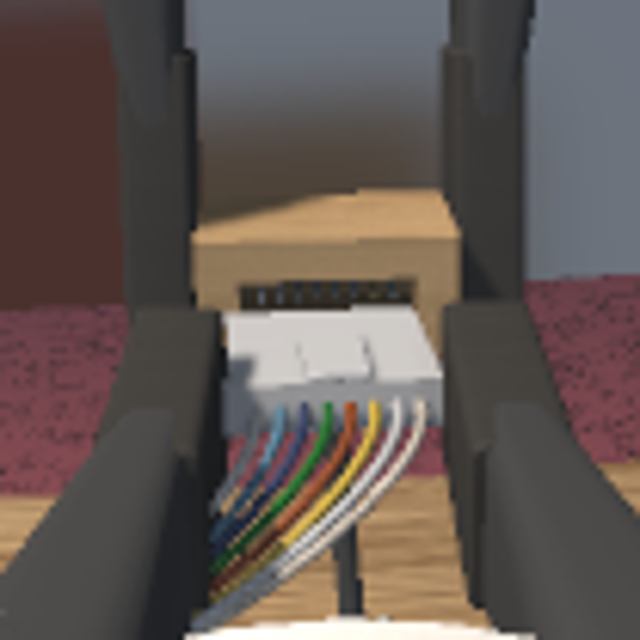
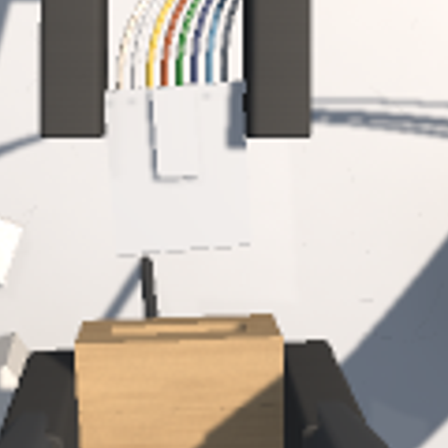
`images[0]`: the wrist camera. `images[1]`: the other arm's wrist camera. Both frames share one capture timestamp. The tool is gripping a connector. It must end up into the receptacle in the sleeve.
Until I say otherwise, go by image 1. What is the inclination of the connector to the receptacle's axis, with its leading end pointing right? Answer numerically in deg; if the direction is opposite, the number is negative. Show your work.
Leading end at (319, 328)
20 mm back along its center line: (333, 382)
If it were straight, that would be at (325, 389)
The difference has a component of 8.2 px right
At about 8.98 px/mm, that's 8.2 / 8.98 = 0.9 mm
Its back end leans asin(0.9 / 20) = 3° that way, so its leading end points left
Answer: -3
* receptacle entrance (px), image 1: (328, 300)
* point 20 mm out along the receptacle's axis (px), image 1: (334, 353)
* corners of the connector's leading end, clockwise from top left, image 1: (225, 313), (411, 306), (411, 343), (227, 351)
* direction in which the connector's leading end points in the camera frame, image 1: [-0.15, -0.18, 0.97]
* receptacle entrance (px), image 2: (178, 328)
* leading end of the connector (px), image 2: (184, 248)
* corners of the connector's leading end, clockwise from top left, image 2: (118, 250), (249, 240), (252, 246), (116, 256)
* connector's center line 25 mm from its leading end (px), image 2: (173, 102)
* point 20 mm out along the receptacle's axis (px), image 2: (173, 215)
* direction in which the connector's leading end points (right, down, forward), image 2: [0.07, 0.98, 0.17]
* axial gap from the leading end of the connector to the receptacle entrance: 14.4 mm
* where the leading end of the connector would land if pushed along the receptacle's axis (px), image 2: (187, 329)
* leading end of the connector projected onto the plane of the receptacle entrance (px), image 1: (315, 292)
